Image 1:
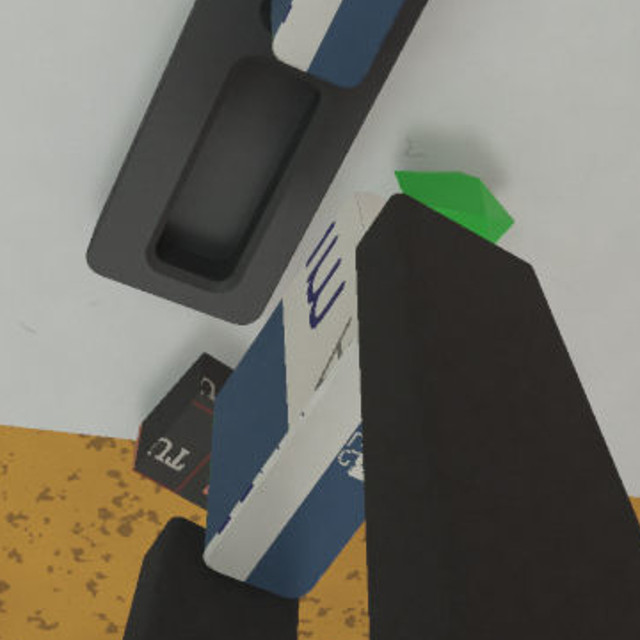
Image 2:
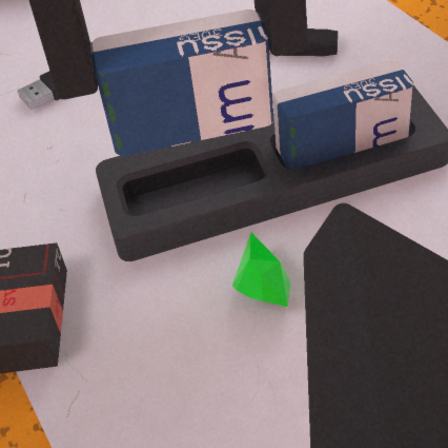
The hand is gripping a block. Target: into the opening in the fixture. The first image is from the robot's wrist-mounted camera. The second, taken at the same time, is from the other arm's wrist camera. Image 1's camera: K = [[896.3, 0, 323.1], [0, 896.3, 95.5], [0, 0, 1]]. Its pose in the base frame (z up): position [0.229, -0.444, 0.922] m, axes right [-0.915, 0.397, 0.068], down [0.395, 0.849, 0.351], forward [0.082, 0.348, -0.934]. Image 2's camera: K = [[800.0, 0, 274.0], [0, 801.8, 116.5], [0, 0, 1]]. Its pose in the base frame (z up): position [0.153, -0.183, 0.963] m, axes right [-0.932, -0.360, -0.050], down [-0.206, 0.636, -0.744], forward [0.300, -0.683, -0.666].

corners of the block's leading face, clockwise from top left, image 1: (358, 188), (440, 230), (291, 440), (213, 406)
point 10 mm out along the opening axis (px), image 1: (234, 200)
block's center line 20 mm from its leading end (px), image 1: (331, 394)
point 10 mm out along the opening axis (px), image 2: (189, 158)
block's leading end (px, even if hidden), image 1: (323, 321)
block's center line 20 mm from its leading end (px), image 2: (185, 77)
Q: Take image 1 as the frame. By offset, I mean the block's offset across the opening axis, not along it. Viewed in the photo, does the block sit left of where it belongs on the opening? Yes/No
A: No
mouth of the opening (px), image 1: (235, 180)
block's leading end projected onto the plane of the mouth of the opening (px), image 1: (310, 209)
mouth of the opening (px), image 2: (193, 177)
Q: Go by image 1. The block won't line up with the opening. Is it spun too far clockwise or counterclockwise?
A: It's spun 5° too far clockwise.
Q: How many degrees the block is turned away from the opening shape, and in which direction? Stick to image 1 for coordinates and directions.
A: 5° clockwise
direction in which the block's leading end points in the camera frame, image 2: [0.05, 0.74, 0.67]
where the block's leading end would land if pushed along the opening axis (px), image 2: (206, 210)
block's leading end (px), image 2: (192, 124)
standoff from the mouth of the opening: 43.1 mm
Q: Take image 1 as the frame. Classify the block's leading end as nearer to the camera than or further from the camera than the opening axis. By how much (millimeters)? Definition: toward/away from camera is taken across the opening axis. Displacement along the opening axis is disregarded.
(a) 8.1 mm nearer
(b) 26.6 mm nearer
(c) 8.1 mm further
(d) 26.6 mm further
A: c
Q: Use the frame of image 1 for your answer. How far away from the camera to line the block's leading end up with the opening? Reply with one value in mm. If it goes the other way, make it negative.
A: -8.1
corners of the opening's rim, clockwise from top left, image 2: (119, 179), (251, 142), (266, 174), (129, 214)
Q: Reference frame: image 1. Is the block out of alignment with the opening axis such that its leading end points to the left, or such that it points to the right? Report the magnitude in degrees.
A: 0 deg
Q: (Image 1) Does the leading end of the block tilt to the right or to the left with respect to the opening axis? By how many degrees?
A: 0 deg
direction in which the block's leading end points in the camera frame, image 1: [-0.07, -0.35, 0.93]
